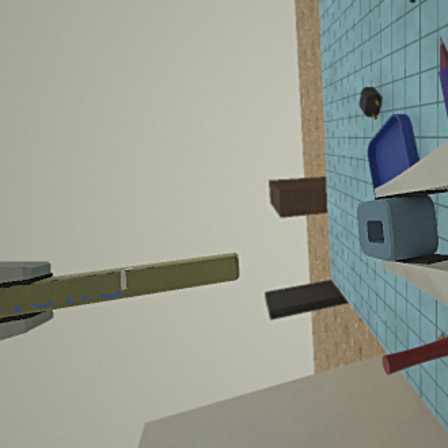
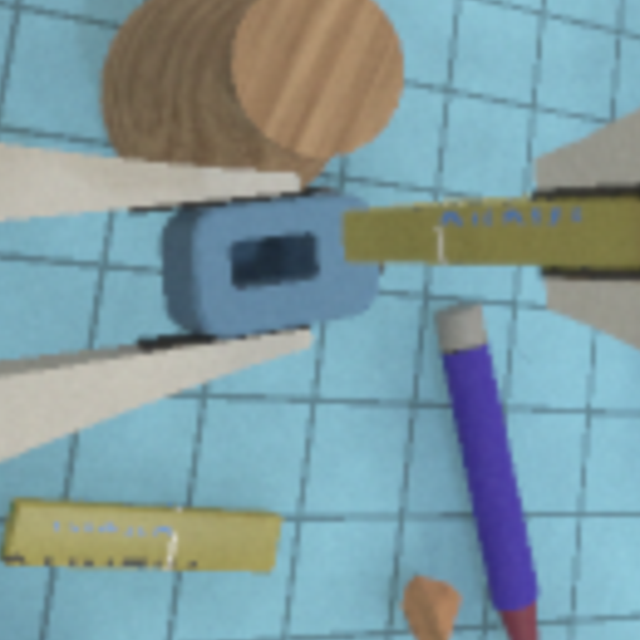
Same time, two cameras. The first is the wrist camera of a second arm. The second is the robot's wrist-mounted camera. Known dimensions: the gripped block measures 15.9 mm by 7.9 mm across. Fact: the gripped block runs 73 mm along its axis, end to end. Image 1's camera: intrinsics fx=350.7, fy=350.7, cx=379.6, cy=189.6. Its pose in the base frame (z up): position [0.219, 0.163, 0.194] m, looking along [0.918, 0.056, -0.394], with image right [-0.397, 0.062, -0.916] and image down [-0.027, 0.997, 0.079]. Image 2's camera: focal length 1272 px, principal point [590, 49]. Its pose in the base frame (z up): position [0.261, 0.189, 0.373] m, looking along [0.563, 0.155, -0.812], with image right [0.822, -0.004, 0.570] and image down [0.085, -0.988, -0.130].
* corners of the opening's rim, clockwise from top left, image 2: [228, 241], [316, 231], [319, 278], [232, 291]
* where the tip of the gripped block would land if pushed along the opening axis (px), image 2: [266, 232]
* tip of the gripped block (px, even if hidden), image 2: [387, 231]
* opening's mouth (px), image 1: [375, 231]
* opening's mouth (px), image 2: [275, 260]
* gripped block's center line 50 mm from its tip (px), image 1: [52, 292]
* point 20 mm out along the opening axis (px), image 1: [326, 238]
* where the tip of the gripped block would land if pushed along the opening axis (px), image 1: [377, 245]
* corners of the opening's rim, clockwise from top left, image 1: [366, 220], [382, 220], [384, 244], [368, 242]
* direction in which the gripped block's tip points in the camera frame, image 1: [0.92, -0.08, 0.38]

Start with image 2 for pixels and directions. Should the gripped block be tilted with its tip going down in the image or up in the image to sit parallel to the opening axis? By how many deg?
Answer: 0°

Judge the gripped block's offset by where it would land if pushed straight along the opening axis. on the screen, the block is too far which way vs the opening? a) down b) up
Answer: b

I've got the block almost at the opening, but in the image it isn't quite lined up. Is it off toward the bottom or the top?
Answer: top
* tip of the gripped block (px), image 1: [238, 265]

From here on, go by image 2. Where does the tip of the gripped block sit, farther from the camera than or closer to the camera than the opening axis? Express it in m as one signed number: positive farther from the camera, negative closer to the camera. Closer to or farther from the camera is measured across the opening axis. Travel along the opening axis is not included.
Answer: -0.0020

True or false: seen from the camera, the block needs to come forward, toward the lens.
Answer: False
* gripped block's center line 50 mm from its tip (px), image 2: [573, 227]

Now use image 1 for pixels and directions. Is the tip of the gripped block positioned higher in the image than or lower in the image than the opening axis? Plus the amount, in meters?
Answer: lower, 0.0054 m

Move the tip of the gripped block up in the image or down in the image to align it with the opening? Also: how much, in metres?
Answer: up, 0.0054 m
